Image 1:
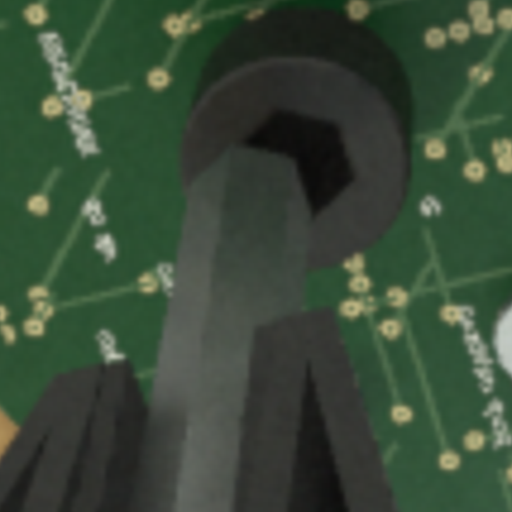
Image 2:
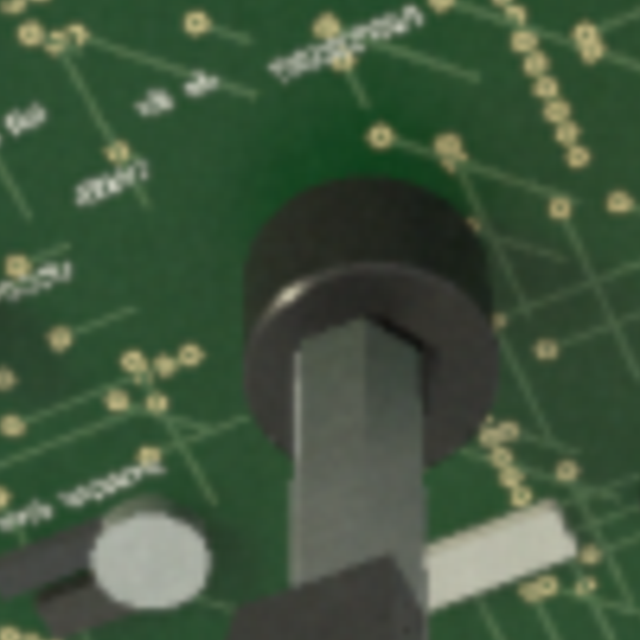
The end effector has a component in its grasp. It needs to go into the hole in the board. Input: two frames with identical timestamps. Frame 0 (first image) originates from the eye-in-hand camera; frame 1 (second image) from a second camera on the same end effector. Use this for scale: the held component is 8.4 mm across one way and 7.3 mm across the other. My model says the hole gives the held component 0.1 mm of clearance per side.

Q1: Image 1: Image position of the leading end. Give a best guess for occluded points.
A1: (251, 195)
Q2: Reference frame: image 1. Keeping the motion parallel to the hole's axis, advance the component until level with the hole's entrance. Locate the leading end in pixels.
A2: (254, 176)
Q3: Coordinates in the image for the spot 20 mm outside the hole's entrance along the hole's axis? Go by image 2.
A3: (383, 564)
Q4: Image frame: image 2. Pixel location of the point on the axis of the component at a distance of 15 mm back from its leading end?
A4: (357, 516)
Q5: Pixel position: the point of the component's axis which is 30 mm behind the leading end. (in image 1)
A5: (222, 410)
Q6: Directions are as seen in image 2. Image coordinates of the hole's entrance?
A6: (371, 377)
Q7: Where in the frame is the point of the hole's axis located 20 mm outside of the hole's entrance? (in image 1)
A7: (273, 289)
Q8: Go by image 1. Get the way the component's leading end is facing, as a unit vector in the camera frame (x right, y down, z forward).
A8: [0.08, -0.38, 0.92]
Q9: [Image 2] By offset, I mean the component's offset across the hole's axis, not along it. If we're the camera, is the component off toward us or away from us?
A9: toward us
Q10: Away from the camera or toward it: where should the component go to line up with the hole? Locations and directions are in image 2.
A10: Away from it
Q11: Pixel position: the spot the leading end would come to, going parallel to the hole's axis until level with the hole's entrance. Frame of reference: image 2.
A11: (354, 341)
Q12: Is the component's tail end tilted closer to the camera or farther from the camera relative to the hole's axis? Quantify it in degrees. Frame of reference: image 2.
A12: farther, 1°
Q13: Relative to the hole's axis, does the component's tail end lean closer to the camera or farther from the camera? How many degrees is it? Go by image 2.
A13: farther, 1°
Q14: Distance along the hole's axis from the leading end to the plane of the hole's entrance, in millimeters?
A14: 3 mm
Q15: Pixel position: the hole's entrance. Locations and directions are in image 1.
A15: (294, 167)
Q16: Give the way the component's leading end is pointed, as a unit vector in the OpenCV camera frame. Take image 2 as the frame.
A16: [-0.01, -0.65, 0.76]
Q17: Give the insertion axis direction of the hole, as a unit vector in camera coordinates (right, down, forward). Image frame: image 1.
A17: [0.10, -0.36, 0.93]
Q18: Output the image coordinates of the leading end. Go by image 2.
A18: (356, 370)
